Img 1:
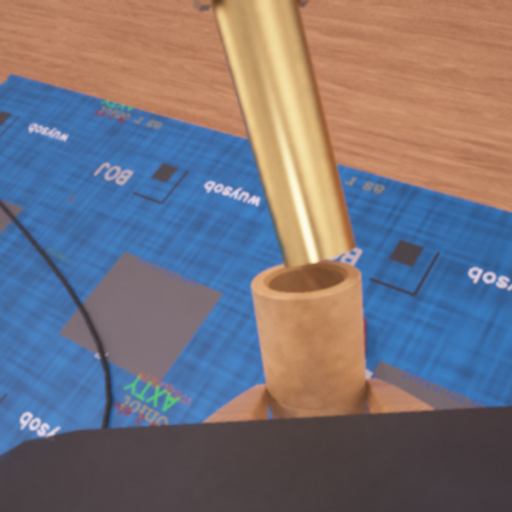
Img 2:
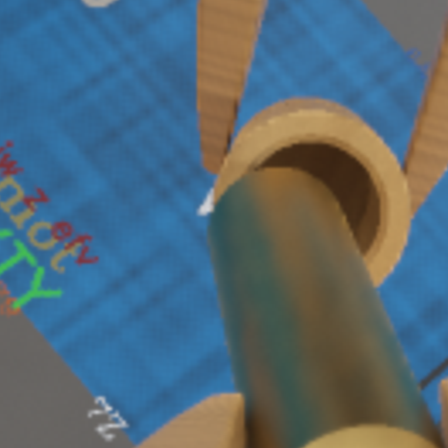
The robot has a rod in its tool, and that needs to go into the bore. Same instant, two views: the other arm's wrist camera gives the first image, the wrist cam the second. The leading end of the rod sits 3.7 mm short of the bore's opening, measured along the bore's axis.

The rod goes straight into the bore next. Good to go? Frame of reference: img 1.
No. Swing the rod's back end 9.7 degrees right and 11.1 degrees toward the camera, pivoting on its tip. Shift the rod 0.004 m left and 0.003 m toward the camera. Then guide it straight in.
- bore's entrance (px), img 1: (305, 276)
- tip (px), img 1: (319, 256)
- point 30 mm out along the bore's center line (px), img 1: (292, 143)
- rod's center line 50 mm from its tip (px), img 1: (260, 28)
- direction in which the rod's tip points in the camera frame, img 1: [0.26, 0.92, 0.29]
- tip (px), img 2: (276, 234)
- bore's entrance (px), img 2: (311, 213)
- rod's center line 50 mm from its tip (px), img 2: (331, 411)
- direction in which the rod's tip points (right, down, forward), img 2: [-0.13, -0.44, 0.89]
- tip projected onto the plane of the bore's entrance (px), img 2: (276, 230)
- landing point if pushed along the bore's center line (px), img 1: (321, 270)
